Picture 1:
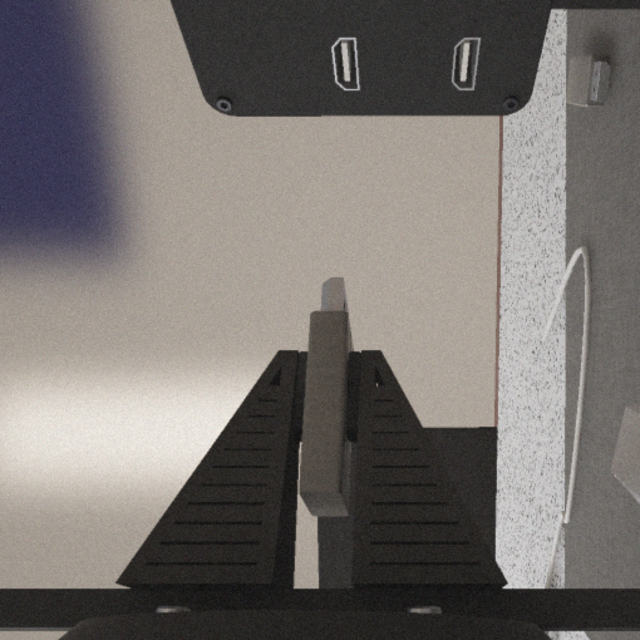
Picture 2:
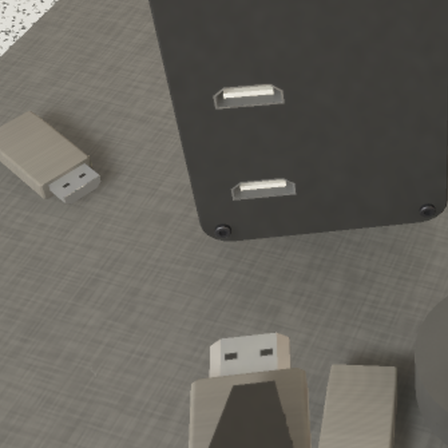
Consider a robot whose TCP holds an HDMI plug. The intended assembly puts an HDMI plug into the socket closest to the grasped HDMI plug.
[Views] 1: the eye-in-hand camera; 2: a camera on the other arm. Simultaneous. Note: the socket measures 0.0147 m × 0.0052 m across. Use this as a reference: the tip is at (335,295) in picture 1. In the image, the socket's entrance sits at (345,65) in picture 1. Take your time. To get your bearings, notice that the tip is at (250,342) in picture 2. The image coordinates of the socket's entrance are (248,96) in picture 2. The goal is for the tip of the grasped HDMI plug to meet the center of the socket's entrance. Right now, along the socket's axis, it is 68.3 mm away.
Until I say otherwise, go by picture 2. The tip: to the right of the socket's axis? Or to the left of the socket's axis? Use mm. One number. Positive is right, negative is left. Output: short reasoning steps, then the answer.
Tip at (250,342), socket at (248,96)
Gap along the axis ≈ 68.3 mm
Pushed straight in, it lands at (247,96)
Its miss has a component of 0.7 px left
Scale that way ≈ 4.47 px/mm
Offset = 0.7 / 4.47 = 0.2 mm
Answer: -0.2

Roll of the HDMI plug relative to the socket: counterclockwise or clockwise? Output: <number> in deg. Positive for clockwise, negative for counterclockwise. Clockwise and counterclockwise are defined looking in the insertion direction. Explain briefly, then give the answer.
Across its tip, its midline runs from (210,346) to (289,337)
Matched to the socket, that would run from (210,346) to (289,337)
So it's rolled about 0°
Answer: 0

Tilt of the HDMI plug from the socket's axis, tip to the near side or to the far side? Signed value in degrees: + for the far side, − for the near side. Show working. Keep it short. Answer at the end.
If it were straight, the HDMI plug would be seen about 54° from end-on
It's seen about 54° from end-on
Its back end leans 54 - 54 = 0°
Answer: 0
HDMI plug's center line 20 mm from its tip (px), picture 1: (331,381)
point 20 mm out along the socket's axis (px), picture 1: (342,123)
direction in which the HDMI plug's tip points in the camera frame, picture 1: [0.00, -0.91, 0.42]
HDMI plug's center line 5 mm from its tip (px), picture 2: (250,365)
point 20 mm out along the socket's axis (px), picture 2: (249,156)
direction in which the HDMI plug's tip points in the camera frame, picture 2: [-0.15, -0.68, 0.72]
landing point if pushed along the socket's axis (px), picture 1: (346,65)
